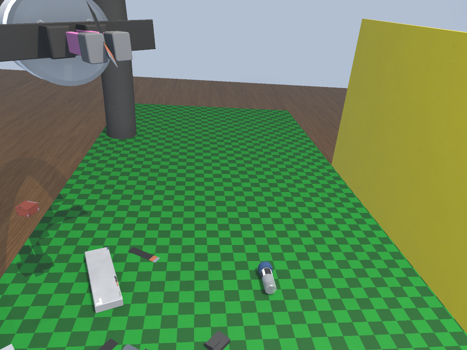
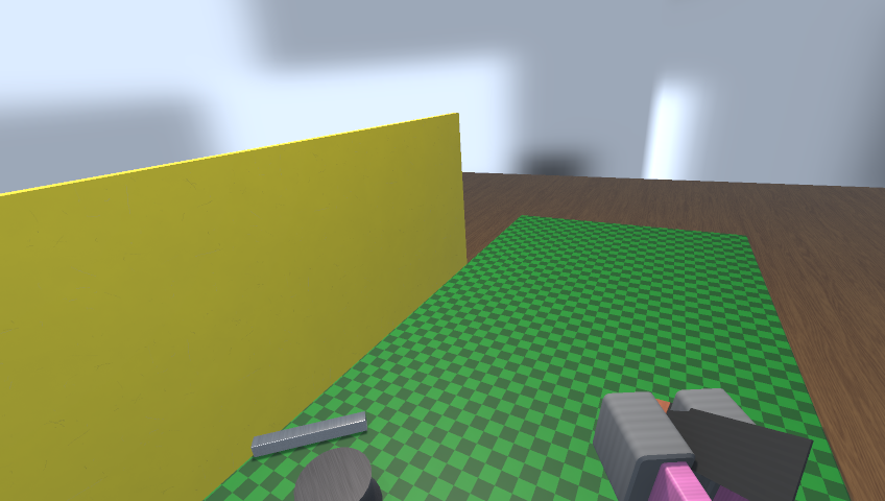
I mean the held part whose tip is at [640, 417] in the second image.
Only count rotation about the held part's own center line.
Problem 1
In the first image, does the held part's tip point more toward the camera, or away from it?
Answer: Toward
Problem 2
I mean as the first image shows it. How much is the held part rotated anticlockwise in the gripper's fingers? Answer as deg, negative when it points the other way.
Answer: 32
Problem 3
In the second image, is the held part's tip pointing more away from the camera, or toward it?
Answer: Away
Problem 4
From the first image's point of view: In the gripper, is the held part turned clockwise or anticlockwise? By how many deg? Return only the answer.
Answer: 32° anticlockwise
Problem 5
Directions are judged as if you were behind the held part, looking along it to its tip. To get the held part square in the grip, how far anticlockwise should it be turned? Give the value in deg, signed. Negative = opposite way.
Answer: 32
